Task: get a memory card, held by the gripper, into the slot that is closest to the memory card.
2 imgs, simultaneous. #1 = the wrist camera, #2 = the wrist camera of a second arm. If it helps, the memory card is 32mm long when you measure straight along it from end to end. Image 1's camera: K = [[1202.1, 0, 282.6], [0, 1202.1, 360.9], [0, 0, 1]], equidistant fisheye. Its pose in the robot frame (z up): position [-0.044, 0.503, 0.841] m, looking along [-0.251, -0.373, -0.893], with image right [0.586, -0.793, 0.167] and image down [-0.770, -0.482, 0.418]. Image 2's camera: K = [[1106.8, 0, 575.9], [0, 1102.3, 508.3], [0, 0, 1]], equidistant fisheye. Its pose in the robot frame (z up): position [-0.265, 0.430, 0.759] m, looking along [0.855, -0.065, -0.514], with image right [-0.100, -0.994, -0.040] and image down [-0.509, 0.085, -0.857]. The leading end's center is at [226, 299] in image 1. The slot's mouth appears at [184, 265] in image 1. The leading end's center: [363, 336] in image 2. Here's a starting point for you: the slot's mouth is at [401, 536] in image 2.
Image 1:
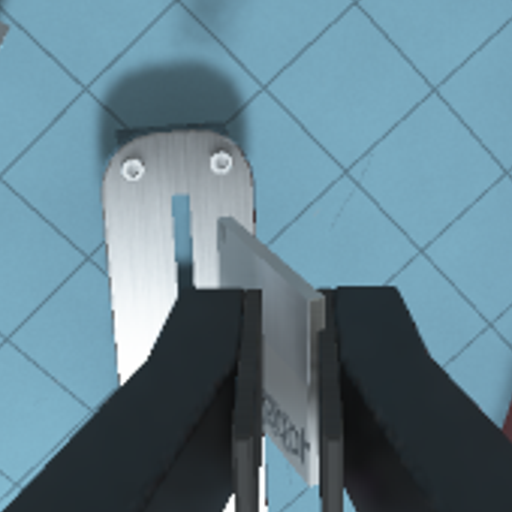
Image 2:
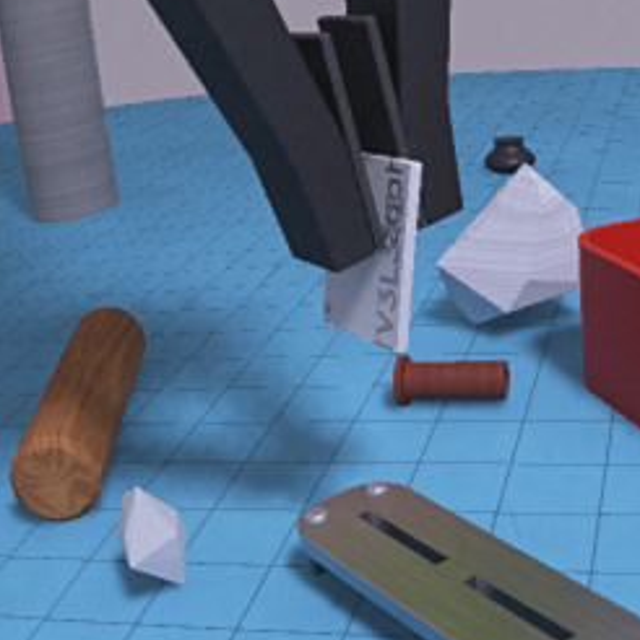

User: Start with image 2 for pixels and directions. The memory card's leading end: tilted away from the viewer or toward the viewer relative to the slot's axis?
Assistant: toward

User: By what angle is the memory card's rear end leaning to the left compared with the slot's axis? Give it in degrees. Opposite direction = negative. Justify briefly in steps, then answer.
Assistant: Leading end at [363, 336]
30 mm back along its center line: [374, 166]
If it were straight, that would be at [343, 170]
The difference has a component of 31.8 px to the right
At about 5.98 px/mm, that's 31.8 / 5.98 = 5.3 mm
Its rear end leans asin(5.3 / 30) = 10° that way, so its leading end points to the left
=> -10

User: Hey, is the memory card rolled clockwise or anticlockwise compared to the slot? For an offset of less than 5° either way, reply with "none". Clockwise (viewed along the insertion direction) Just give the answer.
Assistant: none

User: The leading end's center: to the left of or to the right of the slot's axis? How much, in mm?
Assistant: 1.8 mm left

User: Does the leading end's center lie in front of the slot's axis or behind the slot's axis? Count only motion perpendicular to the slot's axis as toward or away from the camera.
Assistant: behind

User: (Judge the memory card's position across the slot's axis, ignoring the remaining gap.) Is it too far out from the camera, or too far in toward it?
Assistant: Too far out from the camera, 8.5 mm.
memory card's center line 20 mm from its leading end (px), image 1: [279, 355]
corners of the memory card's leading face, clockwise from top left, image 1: [215, 217], [230, 215], [236, 376], [222, 379]
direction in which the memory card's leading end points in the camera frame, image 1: [-0.37, -0.39, 0.84]
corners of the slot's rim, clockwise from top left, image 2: [356, 515], [369, 509], [449, 558], [435, 565]
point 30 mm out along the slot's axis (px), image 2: [380, 388]
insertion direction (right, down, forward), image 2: [0.04, 0.86, 0.51]
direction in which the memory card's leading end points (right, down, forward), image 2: [-0.11, 0.92, 0.38]
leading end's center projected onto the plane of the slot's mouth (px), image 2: [388, 514]
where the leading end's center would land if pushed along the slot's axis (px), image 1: [199, 217]
